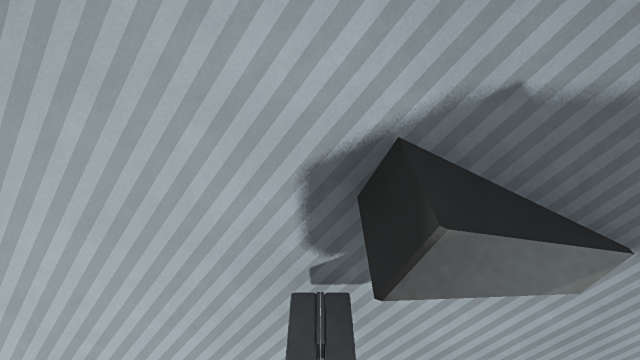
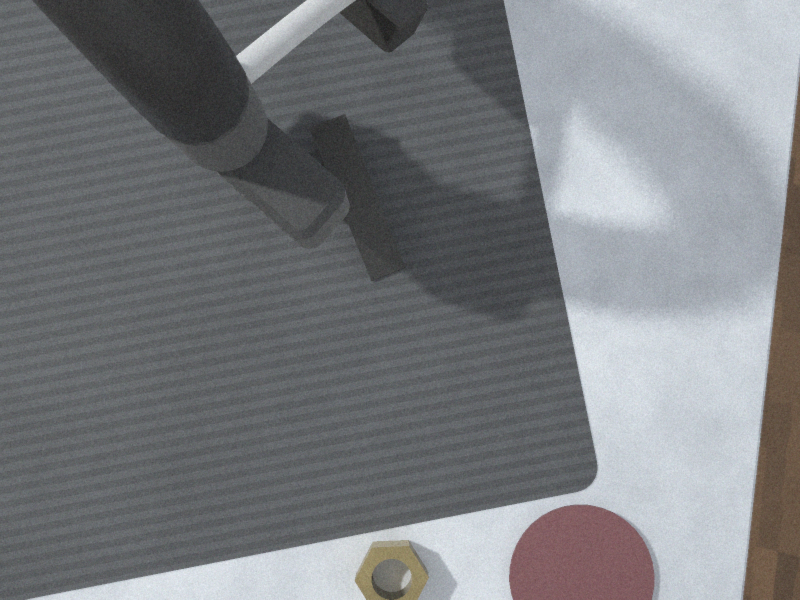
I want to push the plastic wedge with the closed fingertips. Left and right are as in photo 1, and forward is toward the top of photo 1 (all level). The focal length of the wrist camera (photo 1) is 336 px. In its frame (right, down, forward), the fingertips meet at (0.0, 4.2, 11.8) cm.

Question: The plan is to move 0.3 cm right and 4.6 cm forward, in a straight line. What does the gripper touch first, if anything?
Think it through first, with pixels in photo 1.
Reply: Path of the gripper's tip: (320, 300) to (332, 193)
Height above the table: 0.8 cm to 0.8 cm
After 3.1 cm, a finger hits the plastic wedge at (394, 300).
Answer: The plastic wedge
